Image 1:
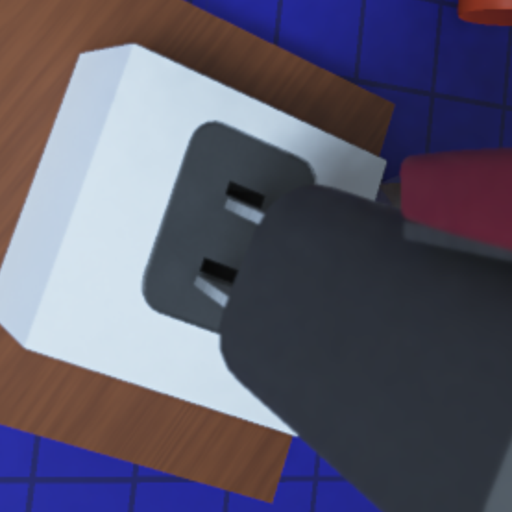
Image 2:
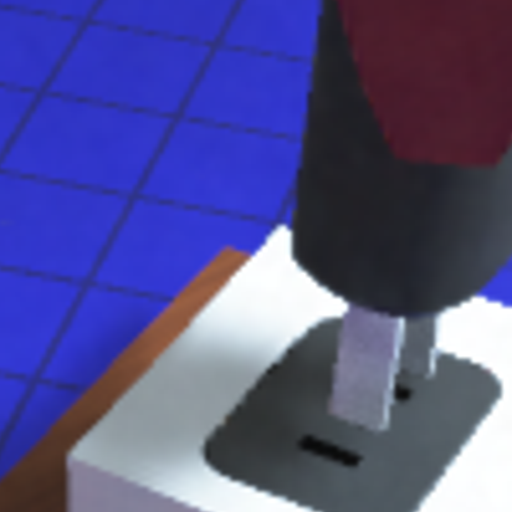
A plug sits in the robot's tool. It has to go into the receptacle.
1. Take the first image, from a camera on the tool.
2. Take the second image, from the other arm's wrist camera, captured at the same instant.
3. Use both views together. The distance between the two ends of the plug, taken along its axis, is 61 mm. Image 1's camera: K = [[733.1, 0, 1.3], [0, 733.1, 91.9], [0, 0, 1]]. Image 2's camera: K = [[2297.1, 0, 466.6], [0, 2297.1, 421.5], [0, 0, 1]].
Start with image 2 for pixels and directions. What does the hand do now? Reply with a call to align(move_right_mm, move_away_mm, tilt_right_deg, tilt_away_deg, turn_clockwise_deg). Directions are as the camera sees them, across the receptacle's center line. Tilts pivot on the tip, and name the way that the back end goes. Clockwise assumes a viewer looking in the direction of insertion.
align(-2.7, -1.6, -4, -6, 1)
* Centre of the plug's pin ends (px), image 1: (226, 247)
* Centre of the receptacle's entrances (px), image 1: (232, 232)
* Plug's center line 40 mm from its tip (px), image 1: (427, 363)
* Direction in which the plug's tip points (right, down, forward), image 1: [-0.21, -0.09, 0.97]
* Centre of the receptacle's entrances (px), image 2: (356, 418)
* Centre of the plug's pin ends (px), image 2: (381, 395)
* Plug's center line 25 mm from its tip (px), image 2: (414, 202)
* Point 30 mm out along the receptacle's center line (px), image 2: (370, 200)
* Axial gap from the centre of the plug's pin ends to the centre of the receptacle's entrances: 2.2 mm
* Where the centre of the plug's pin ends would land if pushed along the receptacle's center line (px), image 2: (380, 410)
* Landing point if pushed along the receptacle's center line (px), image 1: (218, 244)
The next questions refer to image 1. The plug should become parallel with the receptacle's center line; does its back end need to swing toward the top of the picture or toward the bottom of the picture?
Up
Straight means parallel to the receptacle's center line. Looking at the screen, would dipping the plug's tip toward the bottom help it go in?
Yes
